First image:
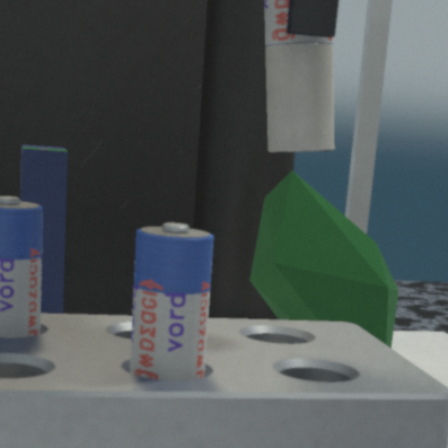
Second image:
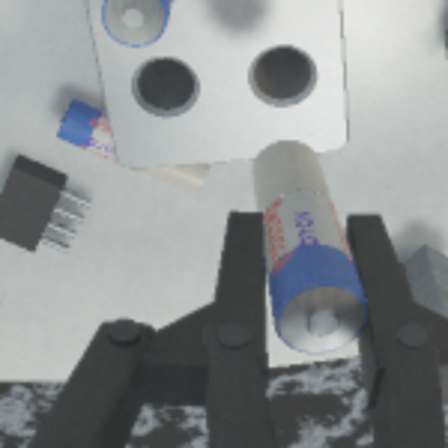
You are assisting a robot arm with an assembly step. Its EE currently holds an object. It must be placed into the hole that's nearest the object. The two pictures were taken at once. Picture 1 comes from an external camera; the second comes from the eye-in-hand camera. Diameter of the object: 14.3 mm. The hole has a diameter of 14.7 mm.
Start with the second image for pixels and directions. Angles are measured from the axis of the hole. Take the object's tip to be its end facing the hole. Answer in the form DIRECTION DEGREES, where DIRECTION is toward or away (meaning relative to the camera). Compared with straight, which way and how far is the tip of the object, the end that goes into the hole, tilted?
away 5

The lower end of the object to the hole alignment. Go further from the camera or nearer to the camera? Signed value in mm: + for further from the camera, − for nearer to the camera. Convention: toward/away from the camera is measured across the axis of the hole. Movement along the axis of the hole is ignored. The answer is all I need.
-1

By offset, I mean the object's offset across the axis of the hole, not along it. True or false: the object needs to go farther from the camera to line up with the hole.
False

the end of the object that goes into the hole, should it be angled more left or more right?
right

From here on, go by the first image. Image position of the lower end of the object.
(301, 151)

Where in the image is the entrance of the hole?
(277, 334)

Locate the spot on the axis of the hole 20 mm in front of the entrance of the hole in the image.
(285, 246)

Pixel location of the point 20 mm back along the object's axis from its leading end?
(299, 54)

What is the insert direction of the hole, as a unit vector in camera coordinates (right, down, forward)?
[-0.08, 0.96, 0.27]

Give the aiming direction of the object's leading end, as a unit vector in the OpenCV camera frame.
[0.03, 0.97, 0.23]

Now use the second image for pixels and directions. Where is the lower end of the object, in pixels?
(286, 170)

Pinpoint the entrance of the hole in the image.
(282, 76)

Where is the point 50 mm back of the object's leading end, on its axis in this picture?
(321, 320)

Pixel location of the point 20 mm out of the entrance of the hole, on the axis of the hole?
(287, 115)

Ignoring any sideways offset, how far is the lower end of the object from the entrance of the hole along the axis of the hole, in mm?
41 mm

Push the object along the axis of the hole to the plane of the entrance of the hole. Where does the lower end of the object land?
(277, 81)

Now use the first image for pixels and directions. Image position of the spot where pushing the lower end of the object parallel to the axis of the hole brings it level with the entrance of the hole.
(284, 336)
